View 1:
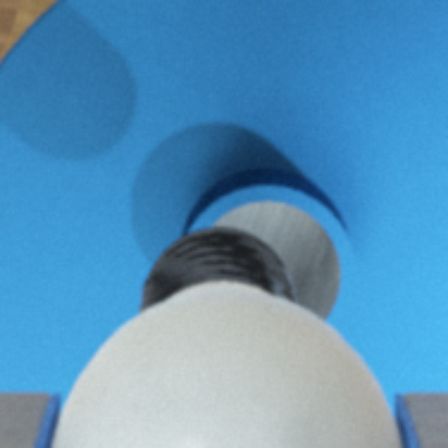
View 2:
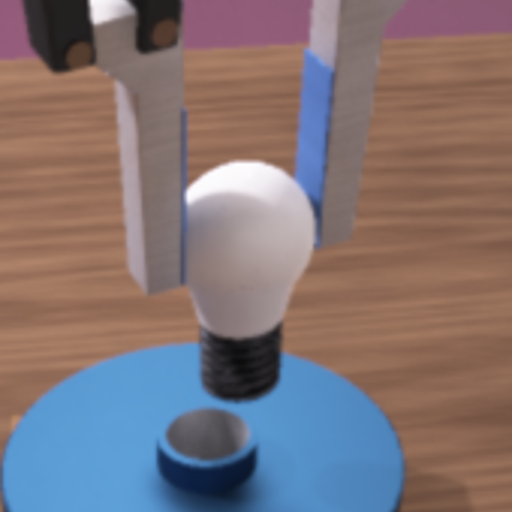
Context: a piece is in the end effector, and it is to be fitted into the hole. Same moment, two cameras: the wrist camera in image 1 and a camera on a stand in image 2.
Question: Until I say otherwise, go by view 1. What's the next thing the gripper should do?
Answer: Move the piece 5.7 mm right and 3.0 mm away from the camera. Then push it straight in.
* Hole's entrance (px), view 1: [267, 275]
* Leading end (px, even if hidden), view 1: [218, 299]
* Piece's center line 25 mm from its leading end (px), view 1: [223, 414]
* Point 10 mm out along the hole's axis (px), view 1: [270, 308]
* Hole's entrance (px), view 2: [207, 433]
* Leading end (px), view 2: [240, 380]
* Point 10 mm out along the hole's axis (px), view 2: [208, 397]
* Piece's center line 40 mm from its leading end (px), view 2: [242, 213]
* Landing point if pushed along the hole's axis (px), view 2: [237, 434]
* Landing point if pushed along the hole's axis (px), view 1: [219, 252]
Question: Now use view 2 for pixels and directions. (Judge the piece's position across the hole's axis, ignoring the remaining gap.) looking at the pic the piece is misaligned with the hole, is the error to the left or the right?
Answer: to the right
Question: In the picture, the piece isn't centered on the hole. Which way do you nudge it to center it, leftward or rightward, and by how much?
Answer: Leftward, 6.5 mm
